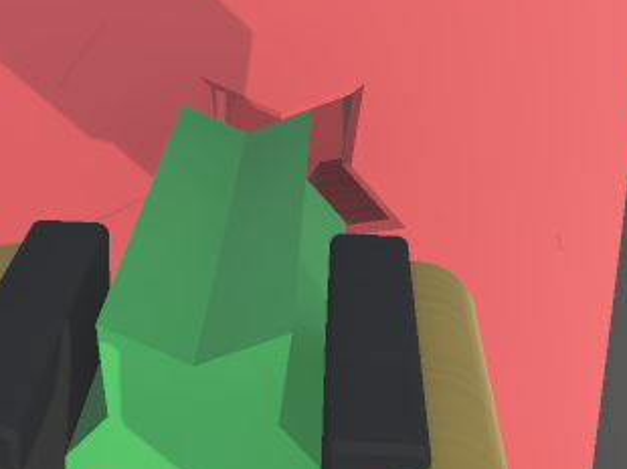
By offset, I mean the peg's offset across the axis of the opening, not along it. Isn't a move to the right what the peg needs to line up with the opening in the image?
Yes
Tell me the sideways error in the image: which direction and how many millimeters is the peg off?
Left, 3.5 mm
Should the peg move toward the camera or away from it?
away
